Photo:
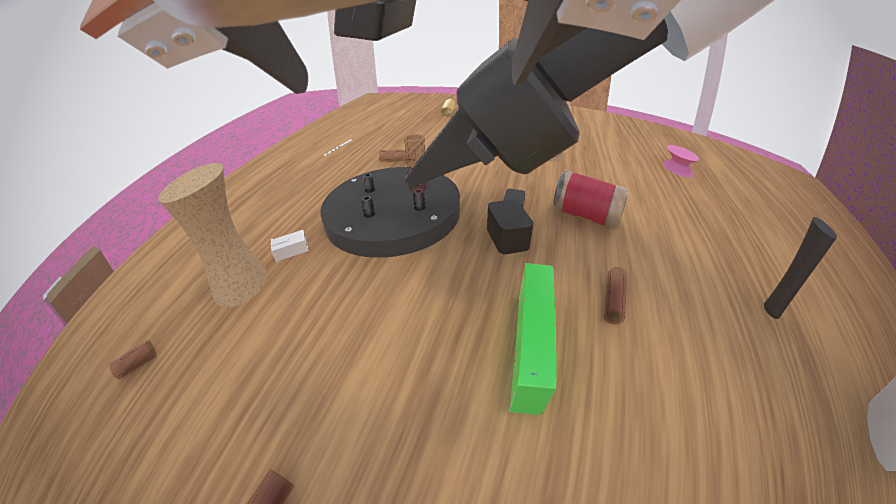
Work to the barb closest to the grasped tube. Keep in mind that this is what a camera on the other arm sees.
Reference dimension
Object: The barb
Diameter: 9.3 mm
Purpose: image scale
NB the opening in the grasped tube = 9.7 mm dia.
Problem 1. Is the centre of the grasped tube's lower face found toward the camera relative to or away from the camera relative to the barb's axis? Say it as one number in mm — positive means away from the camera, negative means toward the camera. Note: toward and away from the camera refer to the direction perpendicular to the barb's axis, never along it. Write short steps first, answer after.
Lower end at [418, 188], barb at [418, 191]
Gap along the axis ≈ 7.7 mm
Pushed straight on, it lands at [419, 197]
Its miss has a component of 6.8 px toward the camera
Scale that way ≈ 0.66 px/mm
Offset = 6.8 / 0.66 = 10.3 mm
Answer: -10.3
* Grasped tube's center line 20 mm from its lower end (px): [416, 164]
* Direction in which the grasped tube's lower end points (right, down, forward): [0.02, 0.77, 0.64]
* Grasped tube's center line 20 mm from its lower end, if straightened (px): [416, 164]
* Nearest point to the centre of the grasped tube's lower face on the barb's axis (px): [417, 182]
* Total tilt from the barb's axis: 0 degrees
